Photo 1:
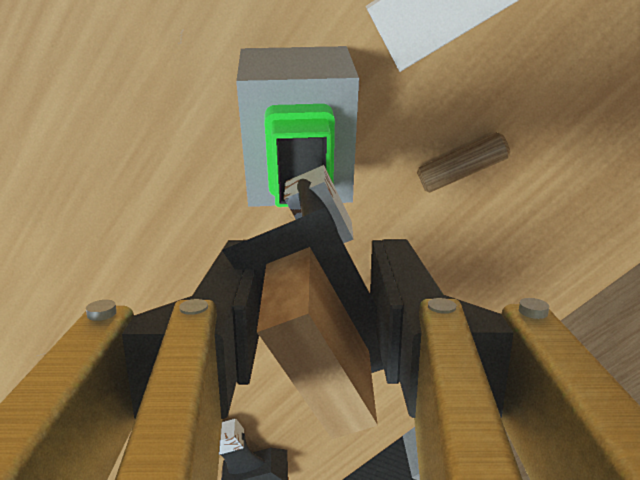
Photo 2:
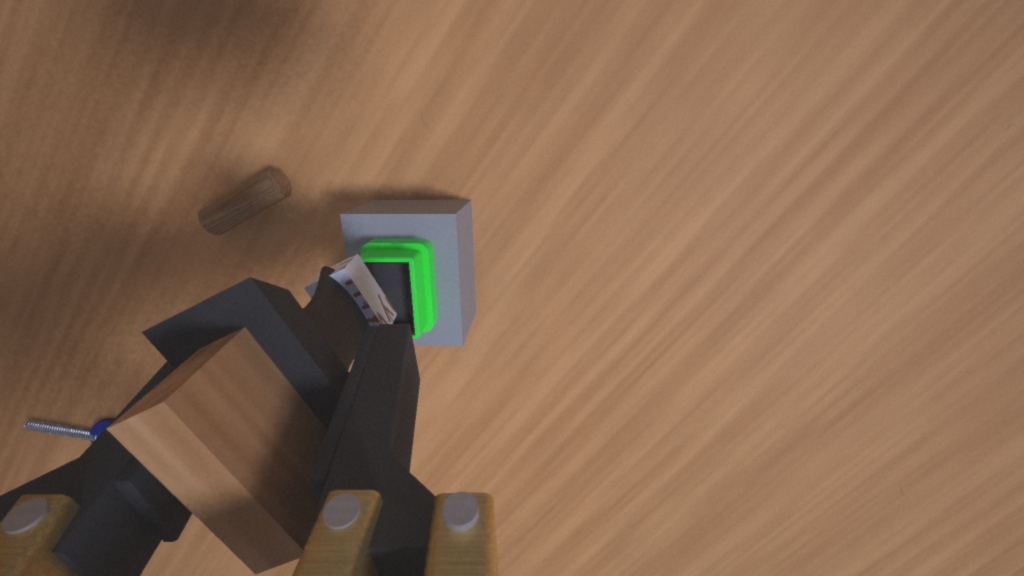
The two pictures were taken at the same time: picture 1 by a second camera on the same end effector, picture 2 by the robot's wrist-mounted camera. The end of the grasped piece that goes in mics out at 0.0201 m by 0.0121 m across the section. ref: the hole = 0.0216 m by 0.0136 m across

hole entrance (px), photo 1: (302, 171)
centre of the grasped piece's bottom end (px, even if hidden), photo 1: (319, 199)
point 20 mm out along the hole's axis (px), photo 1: (305, 208)
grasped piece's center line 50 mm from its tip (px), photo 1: (320, 307)
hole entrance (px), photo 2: (387, 299)
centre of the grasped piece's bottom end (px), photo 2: (360, 292)
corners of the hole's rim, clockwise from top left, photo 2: (361, 264), (407, 264), (413, 333), (369, 332)
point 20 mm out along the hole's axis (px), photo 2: (362, 325)
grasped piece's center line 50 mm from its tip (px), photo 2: (280, 403)
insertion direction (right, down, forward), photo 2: [0.07, -0.31, 0.95]
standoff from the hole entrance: 8.2 mm
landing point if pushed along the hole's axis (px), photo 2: (370, 283)
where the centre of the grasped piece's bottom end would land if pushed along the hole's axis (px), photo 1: (317, 185)
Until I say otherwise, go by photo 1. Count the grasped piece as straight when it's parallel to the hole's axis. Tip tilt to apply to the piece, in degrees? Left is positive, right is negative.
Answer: +4°
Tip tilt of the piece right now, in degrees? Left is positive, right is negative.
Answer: -4°
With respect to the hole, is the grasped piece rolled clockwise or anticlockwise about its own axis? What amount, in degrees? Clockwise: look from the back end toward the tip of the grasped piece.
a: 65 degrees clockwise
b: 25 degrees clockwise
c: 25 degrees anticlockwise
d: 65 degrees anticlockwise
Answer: c
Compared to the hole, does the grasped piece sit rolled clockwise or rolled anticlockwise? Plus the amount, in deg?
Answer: anticlockwise, 25 degrees
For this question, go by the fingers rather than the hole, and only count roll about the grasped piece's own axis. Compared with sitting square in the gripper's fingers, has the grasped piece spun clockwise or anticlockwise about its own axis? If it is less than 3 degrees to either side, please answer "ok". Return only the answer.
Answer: anticlockwise
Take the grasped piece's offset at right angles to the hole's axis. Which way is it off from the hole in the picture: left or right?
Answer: Right
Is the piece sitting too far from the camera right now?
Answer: Yes
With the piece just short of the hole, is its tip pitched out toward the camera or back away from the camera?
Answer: Back away from the camera
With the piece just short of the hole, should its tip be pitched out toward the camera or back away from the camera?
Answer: Out toward the camera
